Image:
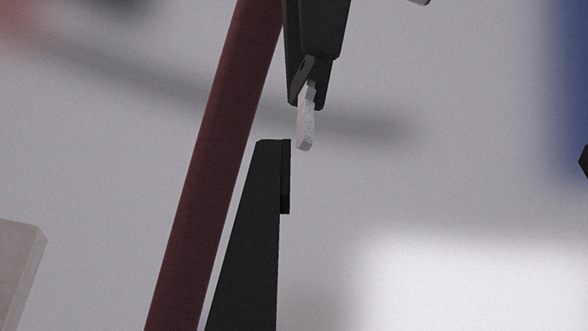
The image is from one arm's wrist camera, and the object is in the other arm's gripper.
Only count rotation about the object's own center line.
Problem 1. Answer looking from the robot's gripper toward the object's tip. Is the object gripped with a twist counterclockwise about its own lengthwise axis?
Yes
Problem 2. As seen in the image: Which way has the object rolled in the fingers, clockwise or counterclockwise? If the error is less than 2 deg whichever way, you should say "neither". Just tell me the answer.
Clockwise
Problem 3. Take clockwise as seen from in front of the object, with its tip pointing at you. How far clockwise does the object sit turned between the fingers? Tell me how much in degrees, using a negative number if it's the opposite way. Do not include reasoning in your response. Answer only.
14
